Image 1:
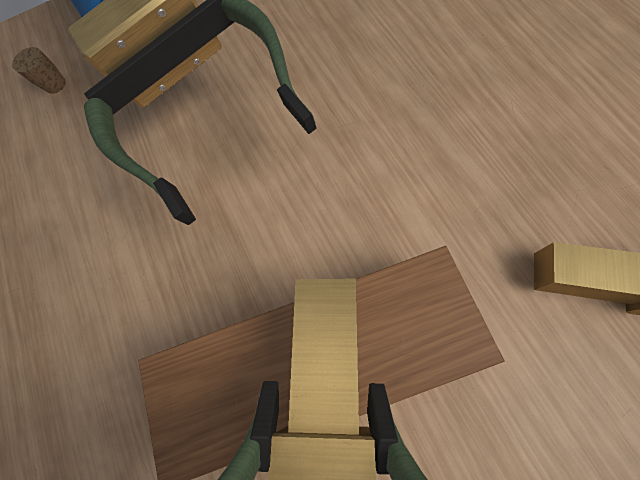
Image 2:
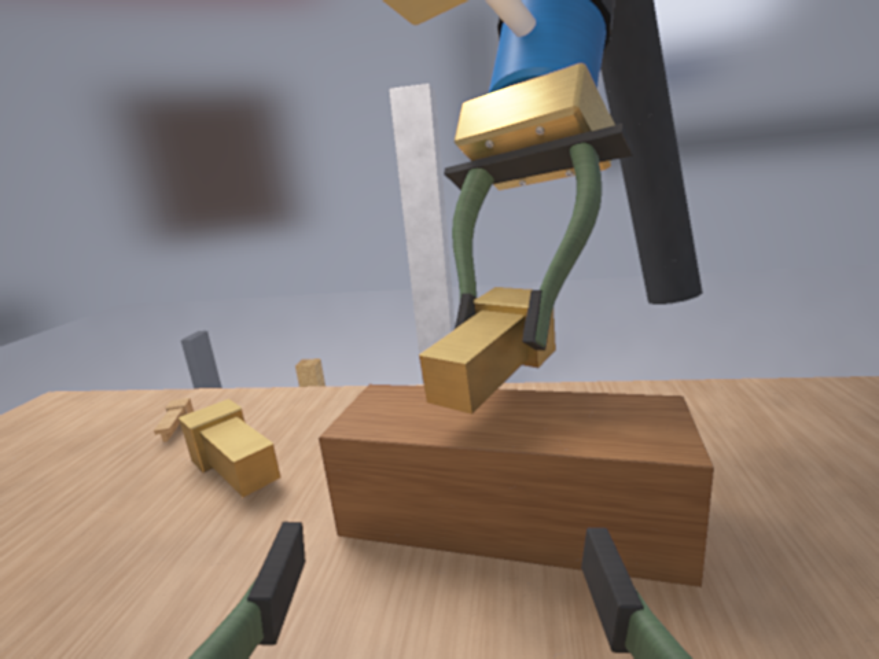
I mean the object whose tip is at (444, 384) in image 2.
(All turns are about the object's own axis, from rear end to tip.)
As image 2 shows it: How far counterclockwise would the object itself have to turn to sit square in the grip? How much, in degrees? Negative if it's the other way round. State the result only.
+6
